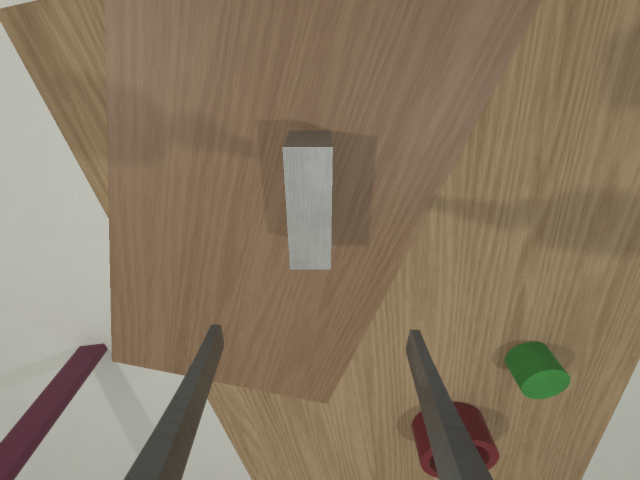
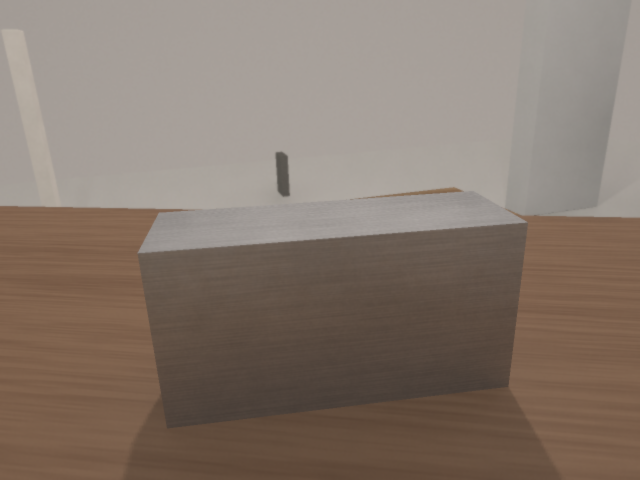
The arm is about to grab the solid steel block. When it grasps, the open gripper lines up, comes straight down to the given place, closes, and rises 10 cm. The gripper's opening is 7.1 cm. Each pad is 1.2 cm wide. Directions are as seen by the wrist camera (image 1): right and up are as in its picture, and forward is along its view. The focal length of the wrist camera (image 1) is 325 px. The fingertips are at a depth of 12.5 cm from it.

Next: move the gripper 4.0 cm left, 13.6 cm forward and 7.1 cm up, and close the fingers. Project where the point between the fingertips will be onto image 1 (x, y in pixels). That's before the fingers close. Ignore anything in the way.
[268, 197]

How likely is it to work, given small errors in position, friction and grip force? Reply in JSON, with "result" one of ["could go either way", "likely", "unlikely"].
{"result": "unlikely"}

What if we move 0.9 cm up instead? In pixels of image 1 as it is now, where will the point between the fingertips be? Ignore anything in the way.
[315, 312]

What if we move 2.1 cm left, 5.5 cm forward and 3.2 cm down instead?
[279, 365]
